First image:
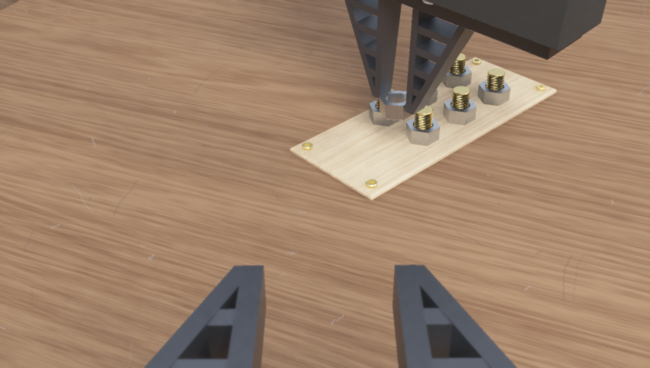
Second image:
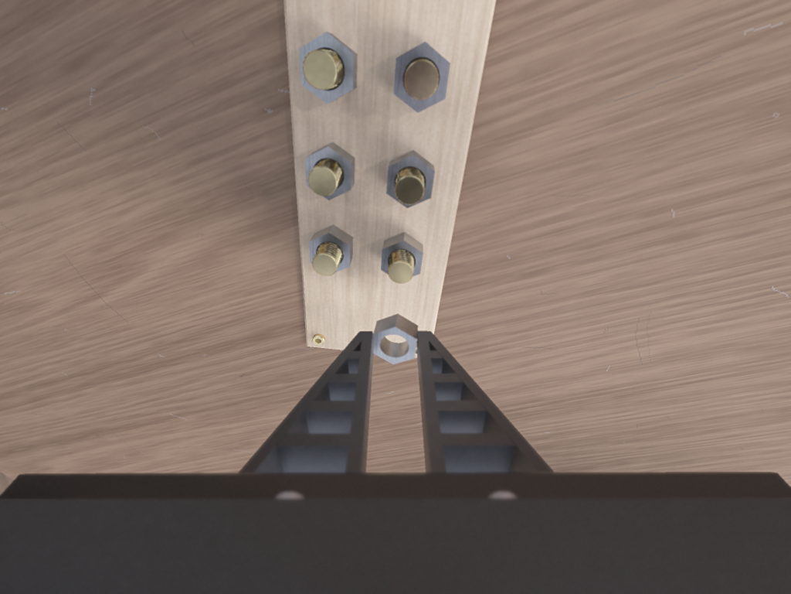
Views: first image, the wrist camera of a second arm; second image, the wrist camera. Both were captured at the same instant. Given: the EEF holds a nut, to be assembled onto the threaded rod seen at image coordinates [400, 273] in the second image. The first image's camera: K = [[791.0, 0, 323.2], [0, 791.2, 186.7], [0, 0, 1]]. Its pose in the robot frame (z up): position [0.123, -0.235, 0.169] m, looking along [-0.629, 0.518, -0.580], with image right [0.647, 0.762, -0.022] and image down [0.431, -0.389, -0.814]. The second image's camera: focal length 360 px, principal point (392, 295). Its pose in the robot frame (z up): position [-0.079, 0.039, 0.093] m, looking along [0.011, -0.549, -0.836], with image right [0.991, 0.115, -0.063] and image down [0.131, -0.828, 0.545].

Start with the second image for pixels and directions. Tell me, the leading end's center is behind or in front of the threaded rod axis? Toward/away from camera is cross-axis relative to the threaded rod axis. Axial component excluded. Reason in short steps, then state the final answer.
The second image: leading end at (396, 331), threaded rod at (400, 273)
The first image: leading end at (397, 112), threaded rod at (423, 109)
Let g be the gap along the axis, d the offset away from the second image's camera, and s the offset to the right in the second image
s ≈ 0.4 mm
In the second image it looks 18.3 mm out along the axis: 0.49 g + 0.87 d = 18.3
In the first image it looks -1.8 mm out along the axis: 0.87 g - 0.39 d - 0.31 s = -1.8
Solving: g = 6.0 mm, d = 17.7 mm
So: behind
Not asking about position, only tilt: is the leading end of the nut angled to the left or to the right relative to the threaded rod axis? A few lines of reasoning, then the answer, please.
Leading end at (396, 331)
10 mm back along its center line: (392, 353)
If it were straight, that would be at (395, 353)
The difference has a component of 2.2 px to the left
At about 3.46 px/mm, that's 2.2 / 3.46 = 0.6 mm
Its back end leans asin(0.6 / 10) = 3° that way, so its leading end points to the right
So: right
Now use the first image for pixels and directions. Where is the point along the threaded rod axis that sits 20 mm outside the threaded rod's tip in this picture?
(426, 67)
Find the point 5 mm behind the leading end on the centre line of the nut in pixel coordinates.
(397, 101)
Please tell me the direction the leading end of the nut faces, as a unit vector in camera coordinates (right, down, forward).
[0.07, 0.83, 0.55]
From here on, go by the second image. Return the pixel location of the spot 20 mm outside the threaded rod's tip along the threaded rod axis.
(397, 312)
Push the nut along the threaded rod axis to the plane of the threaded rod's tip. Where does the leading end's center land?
(397, 320)
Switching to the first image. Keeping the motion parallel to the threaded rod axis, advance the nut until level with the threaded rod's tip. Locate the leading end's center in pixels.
(396, 125)
